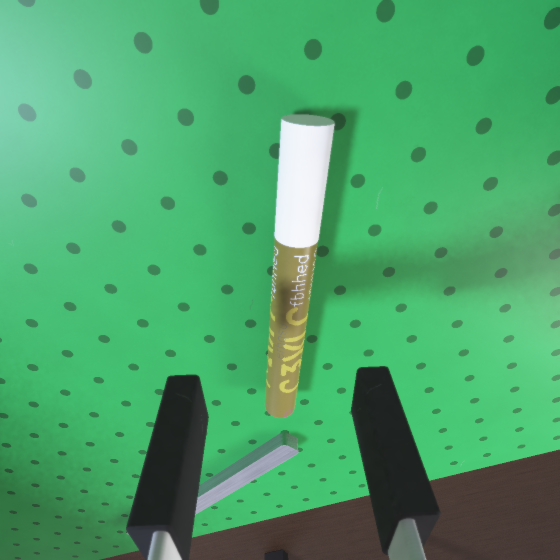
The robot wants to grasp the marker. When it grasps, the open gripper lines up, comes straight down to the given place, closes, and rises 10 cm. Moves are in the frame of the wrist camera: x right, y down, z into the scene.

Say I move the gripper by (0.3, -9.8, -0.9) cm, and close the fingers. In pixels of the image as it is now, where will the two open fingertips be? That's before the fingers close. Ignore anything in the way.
(209, 59) and (371, 54)

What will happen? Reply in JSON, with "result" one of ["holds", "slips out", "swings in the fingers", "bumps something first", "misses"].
{"result": "misses"}

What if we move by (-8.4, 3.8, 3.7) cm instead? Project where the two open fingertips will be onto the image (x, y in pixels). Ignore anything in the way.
(20, 460) and (133, 455)

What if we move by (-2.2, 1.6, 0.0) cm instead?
(132, 447) and (281, 440)

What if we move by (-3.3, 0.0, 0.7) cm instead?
(108, 389) and (248, 383)
